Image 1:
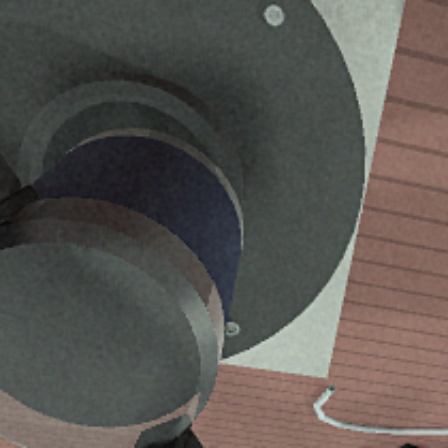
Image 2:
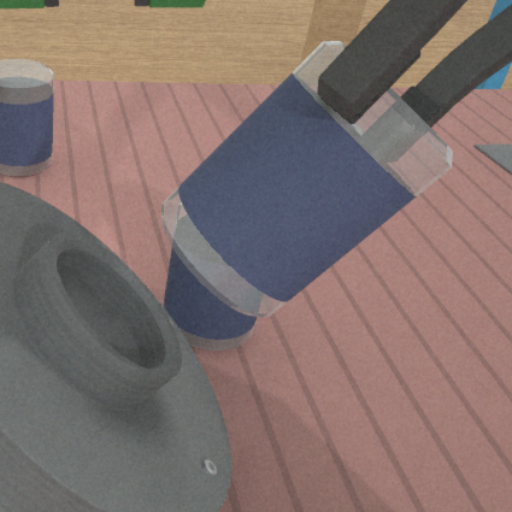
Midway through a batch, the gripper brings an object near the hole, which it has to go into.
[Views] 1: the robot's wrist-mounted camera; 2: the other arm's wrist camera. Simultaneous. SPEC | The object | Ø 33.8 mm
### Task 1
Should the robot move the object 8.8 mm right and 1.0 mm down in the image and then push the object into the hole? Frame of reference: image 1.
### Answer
No. That move goes the wrong way. Tilt the object's rear end 3° up in the image, pivoting on its leading end. Move the object 8.8 mm left and 1.0 mm down in the image. Then guide it straight in.
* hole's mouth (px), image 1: (130, 192)
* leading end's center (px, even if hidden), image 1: (148, 221)
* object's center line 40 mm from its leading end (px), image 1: (91, 326)
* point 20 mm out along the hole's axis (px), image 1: (106, 219)
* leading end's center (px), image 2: (211, 262)
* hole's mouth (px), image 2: (117, 302)
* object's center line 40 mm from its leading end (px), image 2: (358, 129)
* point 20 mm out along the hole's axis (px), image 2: (177, 249)
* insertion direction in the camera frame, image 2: [-0.67, 0.63, 0.39]
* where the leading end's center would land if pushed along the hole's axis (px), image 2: (131, 330)
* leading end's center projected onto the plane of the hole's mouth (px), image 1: (172, 186)
